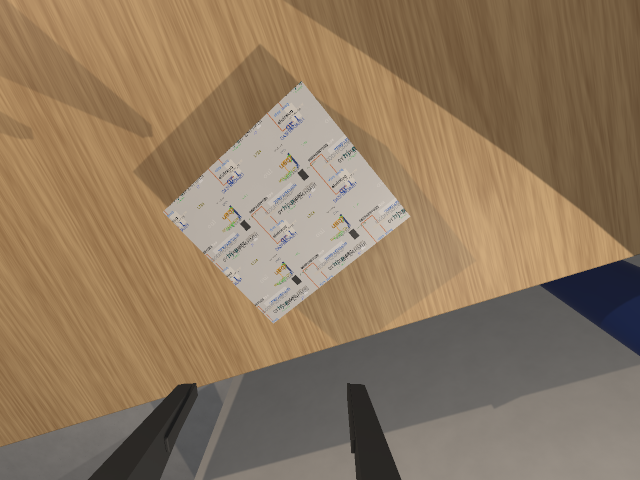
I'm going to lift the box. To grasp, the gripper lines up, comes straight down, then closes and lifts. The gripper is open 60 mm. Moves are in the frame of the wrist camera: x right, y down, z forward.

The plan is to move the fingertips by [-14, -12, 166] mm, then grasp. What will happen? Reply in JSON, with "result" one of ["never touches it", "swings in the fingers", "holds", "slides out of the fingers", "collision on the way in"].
{"result": "slides out of the fingers"}

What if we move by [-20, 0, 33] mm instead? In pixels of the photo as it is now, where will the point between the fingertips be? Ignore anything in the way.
[240, 361]

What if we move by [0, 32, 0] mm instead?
[271, 467]

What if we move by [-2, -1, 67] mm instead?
[284, 339]

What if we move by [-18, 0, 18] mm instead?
[236, 371]

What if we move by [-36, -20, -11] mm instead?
[169, 347]

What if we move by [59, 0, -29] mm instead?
[444, 426]
